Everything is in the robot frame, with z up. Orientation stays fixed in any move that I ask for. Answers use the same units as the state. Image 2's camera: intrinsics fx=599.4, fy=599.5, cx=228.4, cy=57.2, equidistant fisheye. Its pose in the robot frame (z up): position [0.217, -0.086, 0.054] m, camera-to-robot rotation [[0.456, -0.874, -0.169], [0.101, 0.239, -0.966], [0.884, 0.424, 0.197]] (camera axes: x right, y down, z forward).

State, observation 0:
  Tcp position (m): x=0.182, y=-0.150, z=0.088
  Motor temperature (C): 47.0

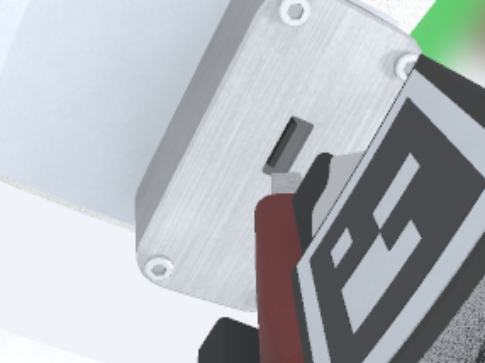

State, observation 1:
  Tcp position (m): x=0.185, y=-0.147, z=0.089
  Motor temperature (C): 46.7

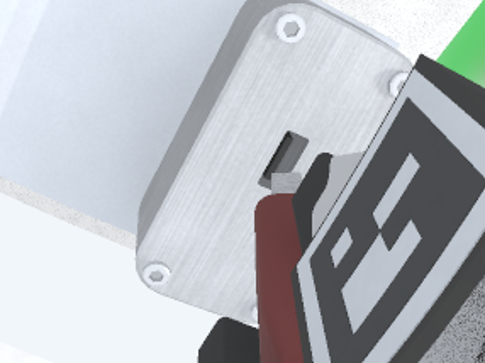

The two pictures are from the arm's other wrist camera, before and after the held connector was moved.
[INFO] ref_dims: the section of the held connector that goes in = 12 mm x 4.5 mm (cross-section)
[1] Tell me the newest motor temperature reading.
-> 46.7 C
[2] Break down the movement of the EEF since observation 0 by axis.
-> x=0.003, y=0.003, z=0.001
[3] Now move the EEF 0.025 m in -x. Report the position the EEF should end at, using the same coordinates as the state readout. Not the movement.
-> x=0.160, y=-0.147, z=0.089
